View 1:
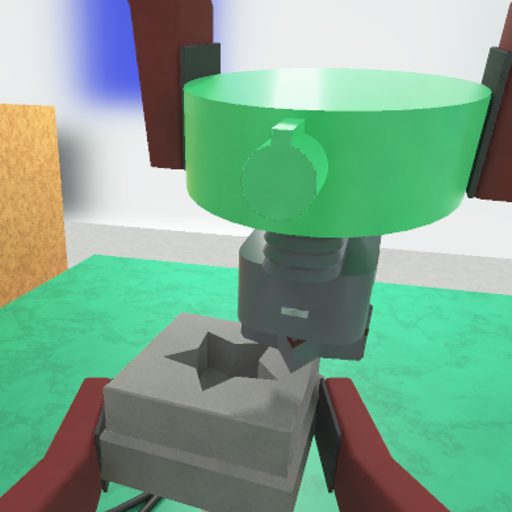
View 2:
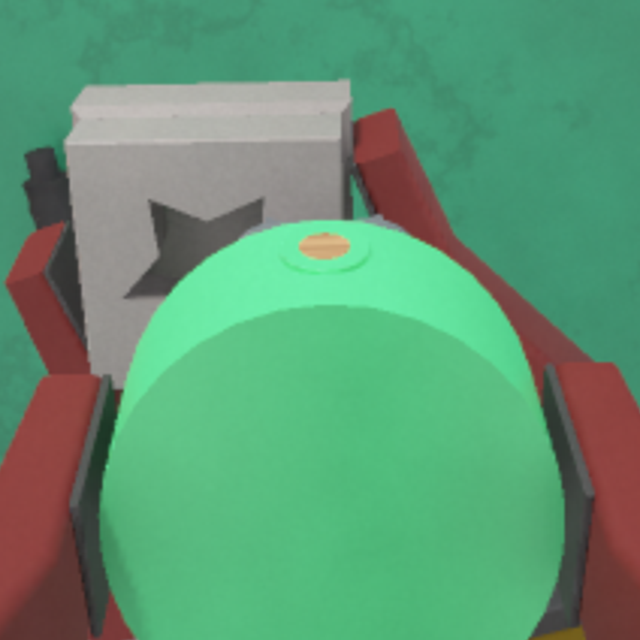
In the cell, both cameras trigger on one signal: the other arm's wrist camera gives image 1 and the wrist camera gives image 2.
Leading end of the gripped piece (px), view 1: (303, 339)
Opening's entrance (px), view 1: (224, 358)
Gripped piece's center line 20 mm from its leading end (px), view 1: (313, 249)
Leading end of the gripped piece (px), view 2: (325, 279)
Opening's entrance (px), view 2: (210, 270)
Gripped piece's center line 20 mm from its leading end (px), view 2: (327, 370)
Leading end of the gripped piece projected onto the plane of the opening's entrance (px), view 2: (325, 257)
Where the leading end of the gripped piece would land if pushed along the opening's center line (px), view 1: (299, 369)
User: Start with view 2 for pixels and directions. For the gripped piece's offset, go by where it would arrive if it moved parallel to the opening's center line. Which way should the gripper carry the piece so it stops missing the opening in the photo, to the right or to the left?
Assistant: It should carry it to the left.
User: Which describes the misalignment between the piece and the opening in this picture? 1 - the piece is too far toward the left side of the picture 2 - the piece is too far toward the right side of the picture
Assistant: 2
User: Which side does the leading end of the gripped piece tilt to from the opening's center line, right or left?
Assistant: Left
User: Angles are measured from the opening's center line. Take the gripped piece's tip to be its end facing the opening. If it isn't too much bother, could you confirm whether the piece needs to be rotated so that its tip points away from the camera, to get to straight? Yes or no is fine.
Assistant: Yes
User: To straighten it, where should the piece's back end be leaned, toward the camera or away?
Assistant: It should be leaned toward the camera.
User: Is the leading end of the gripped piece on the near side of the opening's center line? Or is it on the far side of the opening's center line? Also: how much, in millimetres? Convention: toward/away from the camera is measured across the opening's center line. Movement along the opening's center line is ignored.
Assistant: 4.2 mm to the near side
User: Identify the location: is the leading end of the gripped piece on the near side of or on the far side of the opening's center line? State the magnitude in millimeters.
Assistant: 4.2 mm to the near side
